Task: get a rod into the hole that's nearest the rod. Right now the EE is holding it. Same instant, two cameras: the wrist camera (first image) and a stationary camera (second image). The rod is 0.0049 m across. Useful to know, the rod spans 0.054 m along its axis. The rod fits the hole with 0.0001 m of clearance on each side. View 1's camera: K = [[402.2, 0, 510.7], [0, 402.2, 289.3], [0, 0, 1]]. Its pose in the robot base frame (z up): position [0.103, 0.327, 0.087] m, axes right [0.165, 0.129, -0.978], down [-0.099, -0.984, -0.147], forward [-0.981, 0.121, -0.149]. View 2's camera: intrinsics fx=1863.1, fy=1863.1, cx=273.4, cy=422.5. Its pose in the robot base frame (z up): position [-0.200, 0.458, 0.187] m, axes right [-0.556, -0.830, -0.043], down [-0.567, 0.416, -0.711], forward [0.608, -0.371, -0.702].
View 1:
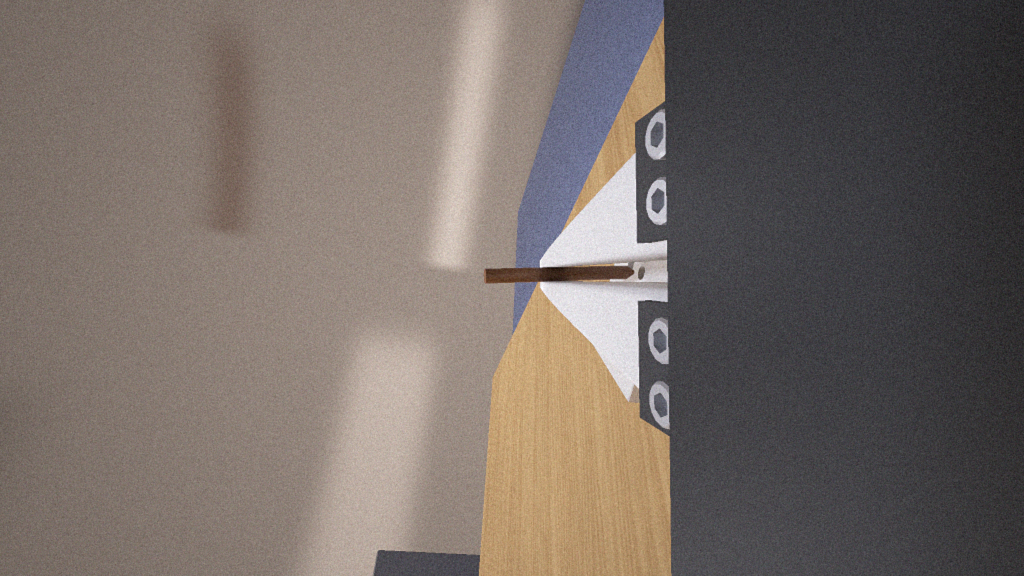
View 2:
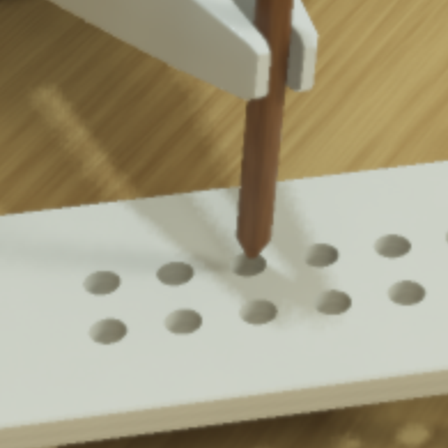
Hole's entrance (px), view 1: (641, 272)
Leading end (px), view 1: (633, 272)
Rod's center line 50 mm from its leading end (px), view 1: (495, 275)
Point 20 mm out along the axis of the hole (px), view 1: (587, 263)
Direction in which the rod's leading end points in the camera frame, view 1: [0.97, -0.03, 0.22]
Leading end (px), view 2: (251, 255)
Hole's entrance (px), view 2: (248, 264)
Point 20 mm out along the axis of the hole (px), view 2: (240, 146)
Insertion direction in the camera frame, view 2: [0.04, 0.71, 0.70]
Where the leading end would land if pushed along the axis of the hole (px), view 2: (252, 269)
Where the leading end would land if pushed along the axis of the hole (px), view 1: (639, 273)

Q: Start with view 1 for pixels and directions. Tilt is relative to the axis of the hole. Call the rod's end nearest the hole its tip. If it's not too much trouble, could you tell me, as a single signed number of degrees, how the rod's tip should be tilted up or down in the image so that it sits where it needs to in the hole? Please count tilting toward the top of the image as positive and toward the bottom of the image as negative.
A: -10°

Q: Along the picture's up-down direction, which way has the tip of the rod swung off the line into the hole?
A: Upward

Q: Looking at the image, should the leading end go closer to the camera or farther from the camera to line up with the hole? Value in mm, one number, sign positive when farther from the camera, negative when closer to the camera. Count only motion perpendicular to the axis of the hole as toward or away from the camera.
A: -1

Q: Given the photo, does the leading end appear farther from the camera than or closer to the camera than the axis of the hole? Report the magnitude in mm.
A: Farther, 1 mm

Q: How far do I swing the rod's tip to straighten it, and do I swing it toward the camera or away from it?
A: 5°, toward the camera

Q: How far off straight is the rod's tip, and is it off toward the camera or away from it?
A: 5°, away from the camera

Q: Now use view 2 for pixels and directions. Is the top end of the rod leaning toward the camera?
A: No

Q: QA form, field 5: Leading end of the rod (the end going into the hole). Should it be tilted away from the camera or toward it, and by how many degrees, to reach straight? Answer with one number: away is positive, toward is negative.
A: 8°
